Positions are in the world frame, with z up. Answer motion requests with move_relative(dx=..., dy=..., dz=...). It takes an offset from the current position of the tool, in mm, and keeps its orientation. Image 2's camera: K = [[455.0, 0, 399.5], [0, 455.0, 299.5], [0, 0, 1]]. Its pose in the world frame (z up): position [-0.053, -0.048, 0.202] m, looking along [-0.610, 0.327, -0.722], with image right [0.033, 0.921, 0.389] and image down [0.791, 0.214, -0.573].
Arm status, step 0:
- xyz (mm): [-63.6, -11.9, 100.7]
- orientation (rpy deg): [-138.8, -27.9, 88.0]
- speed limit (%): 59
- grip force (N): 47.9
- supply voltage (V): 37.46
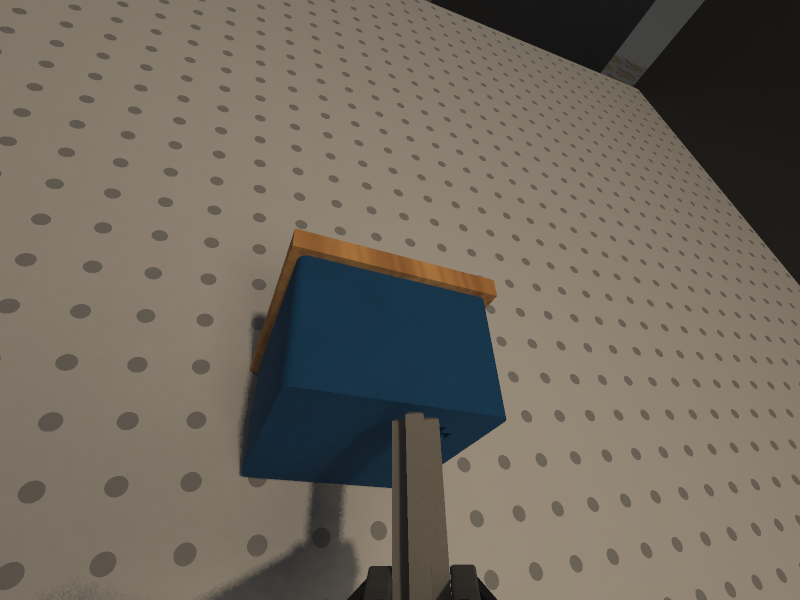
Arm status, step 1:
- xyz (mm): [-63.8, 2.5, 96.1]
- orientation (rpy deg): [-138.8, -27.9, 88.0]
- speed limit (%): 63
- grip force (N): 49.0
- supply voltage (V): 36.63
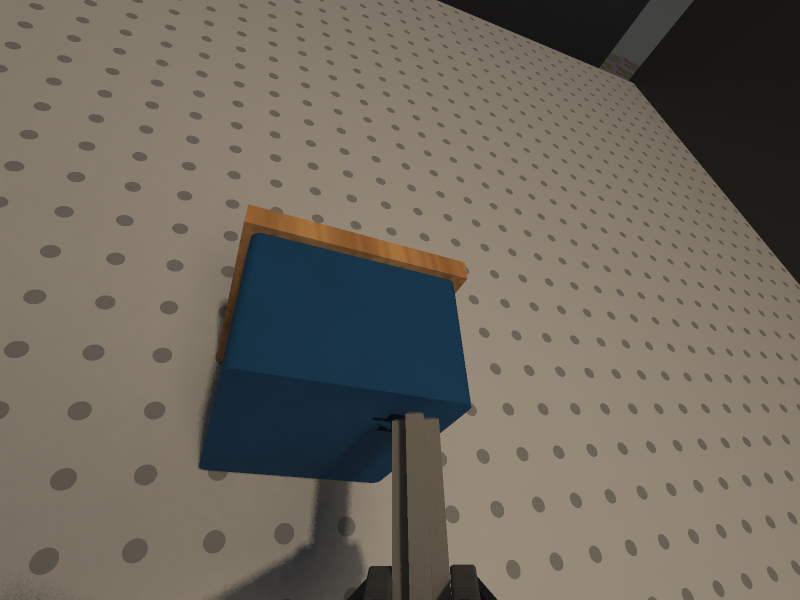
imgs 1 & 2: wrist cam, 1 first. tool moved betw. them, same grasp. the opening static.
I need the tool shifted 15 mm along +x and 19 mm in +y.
move_relative(dx=15.0, dy=19.0, dz=0.0)
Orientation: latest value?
[-138.8, -27.9, 88.0]
